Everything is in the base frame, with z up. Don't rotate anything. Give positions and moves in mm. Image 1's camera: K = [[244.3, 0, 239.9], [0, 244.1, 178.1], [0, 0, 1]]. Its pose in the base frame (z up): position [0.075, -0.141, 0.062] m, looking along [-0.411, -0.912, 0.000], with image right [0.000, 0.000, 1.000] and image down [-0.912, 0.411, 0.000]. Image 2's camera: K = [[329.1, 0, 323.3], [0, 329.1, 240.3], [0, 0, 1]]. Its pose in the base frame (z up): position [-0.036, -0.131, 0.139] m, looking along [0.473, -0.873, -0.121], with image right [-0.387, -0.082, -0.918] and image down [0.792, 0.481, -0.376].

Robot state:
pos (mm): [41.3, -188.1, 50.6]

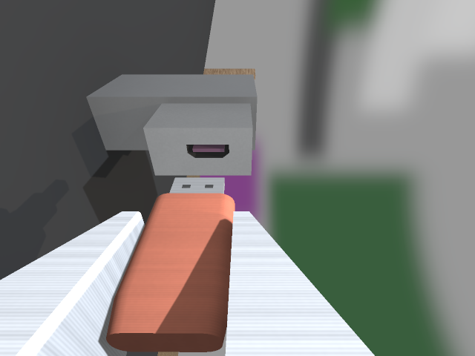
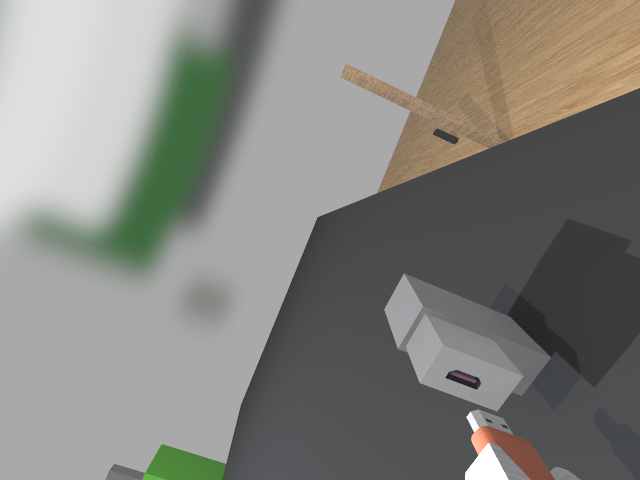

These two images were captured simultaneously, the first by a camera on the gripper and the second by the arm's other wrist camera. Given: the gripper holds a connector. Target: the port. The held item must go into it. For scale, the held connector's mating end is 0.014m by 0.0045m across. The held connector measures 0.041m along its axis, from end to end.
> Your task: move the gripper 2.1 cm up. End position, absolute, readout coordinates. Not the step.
[41.3, -188.1, 71.6]
